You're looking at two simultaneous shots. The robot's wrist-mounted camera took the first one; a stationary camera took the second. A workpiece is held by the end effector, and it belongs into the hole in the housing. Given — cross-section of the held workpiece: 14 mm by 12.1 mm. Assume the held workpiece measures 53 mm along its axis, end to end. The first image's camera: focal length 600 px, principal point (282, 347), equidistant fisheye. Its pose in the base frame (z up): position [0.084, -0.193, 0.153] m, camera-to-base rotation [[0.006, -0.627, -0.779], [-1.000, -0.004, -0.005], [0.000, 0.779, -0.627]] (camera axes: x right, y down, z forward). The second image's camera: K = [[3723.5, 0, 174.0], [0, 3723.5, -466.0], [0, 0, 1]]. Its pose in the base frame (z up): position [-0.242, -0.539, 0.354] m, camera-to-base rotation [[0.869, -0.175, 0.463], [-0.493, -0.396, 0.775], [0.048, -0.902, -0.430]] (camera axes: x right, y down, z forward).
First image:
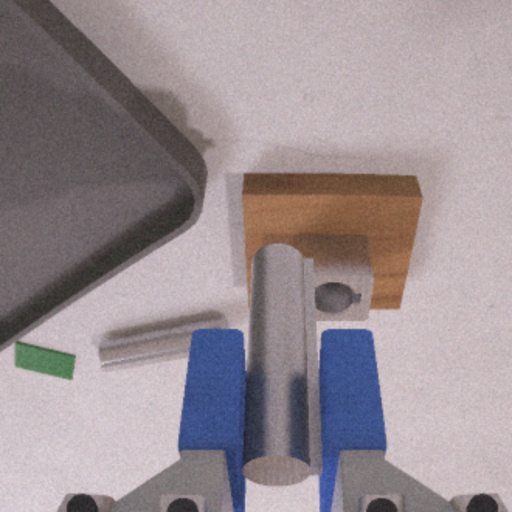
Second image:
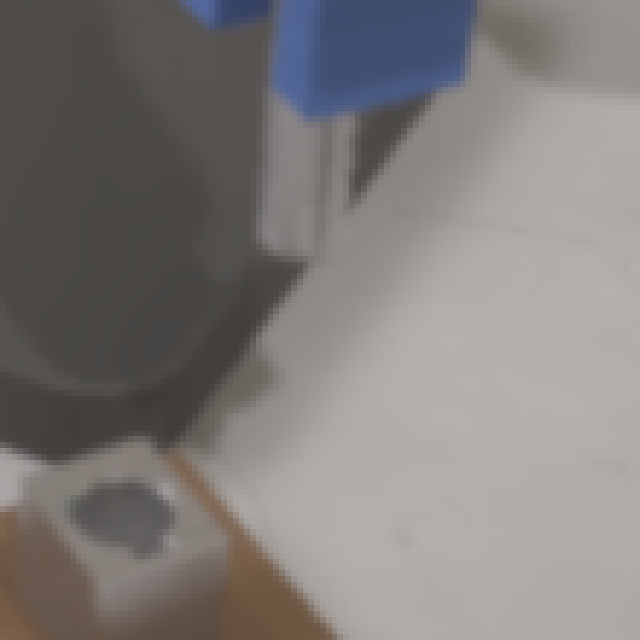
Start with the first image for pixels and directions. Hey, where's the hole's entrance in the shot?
(332, 299)

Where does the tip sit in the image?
(278, 263)

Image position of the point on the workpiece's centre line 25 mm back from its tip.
(277, 348)

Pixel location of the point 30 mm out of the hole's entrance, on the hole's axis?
(338, 381)

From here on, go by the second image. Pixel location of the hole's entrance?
(123, 509)

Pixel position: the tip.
(300, 232)

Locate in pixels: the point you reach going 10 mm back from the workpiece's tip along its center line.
(305, 171)

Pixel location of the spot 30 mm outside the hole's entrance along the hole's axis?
(133, 323)

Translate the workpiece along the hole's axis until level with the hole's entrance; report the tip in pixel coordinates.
(290, 364)

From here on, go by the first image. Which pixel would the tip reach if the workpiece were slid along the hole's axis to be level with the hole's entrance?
(278, 204)

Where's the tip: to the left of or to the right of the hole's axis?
Left

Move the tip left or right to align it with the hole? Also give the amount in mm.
Right, 13.7 mm

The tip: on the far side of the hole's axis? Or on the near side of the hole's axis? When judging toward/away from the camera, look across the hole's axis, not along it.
Near side

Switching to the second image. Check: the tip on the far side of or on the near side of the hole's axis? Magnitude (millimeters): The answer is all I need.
Far side, 32.6 mm

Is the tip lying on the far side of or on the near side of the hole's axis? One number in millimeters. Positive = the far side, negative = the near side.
32.6
